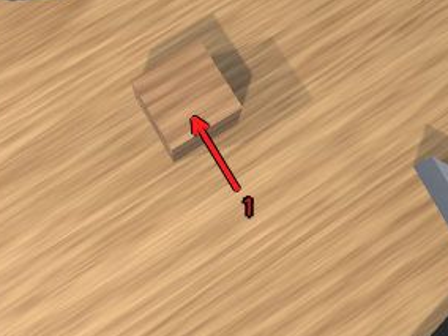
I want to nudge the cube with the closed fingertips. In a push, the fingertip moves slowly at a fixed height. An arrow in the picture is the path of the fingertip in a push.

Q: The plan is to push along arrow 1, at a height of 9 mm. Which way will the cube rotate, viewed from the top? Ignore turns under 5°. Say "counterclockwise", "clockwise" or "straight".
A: straight
